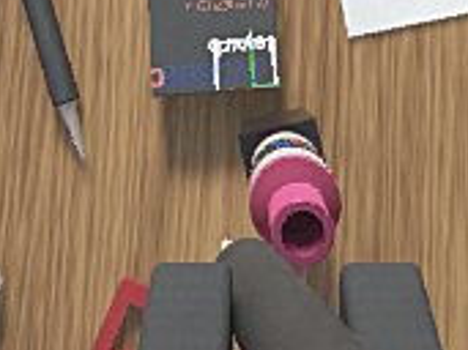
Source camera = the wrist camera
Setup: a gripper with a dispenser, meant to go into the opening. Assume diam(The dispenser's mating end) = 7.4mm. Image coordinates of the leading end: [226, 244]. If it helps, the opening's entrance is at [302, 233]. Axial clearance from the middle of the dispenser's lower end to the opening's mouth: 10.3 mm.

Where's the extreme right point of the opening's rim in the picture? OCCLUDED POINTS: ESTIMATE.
[324, 233]
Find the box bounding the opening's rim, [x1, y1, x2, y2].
[281, 210, 324, 256]
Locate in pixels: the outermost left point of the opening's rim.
[281, 233]
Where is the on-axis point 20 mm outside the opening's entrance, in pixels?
[309, 256]
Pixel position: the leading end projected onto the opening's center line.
[305, 244]
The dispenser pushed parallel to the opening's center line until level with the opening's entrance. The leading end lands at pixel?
[228, 233]
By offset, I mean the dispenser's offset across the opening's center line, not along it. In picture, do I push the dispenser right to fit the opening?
Yes
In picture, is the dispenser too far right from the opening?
No
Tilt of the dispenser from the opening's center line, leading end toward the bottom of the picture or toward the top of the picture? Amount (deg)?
0 deg
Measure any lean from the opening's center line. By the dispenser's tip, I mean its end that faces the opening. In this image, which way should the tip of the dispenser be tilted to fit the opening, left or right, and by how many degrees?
Right, 10 degrees
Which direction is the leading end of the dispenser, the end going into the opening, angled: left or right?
left
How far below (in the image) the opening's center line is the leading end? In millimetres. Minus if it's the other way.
-0.1
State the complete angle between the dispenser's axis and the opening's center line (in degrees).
10 deg
